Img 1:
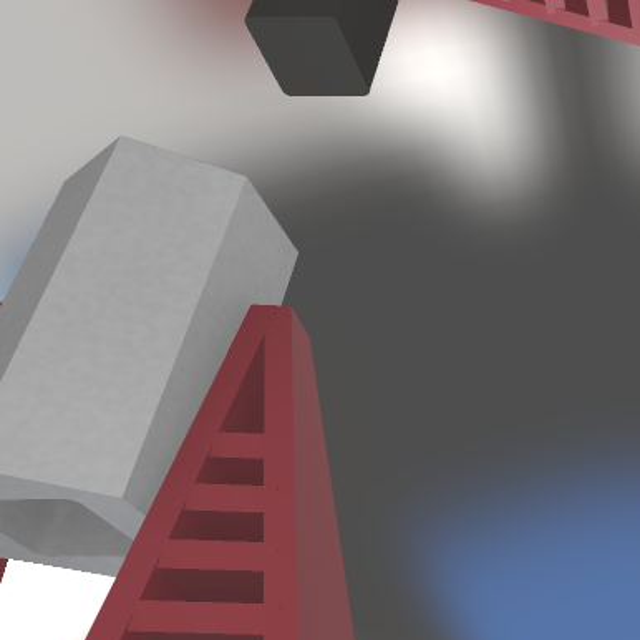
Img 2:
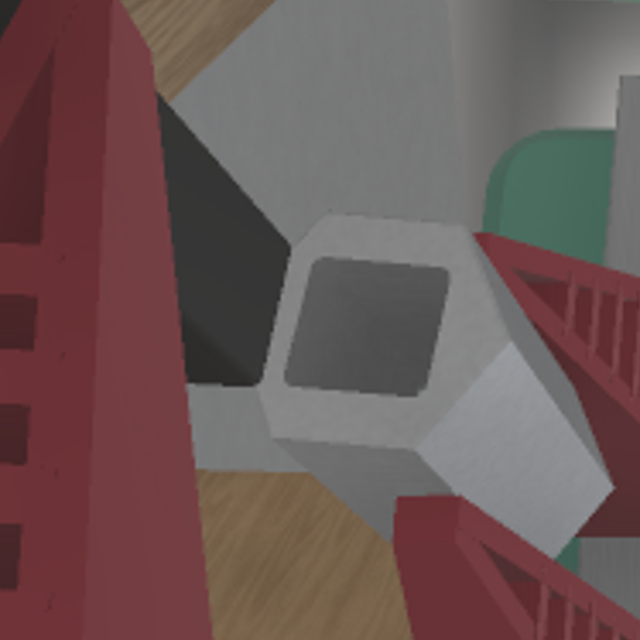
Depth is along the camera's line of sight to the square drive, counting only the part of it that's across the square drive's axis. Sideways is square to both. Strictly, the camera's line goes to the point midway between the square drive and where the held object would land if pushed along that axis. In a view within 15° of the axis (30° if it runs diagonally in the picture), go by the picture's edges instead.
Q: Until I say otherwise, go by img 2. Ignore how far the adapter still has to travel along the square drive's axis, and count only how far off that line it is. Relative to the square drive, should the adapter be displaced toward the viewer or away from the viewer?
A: Toward the viewer
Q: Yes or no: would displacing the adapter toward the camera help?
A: Yes
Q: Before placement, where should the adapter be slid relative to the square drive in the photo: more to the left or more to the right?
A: It should be slid more to the left.
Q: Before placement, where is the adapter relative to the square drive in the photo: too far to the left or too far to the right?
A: It's too far to the right.
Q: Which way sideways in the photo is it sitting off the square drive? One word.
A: right
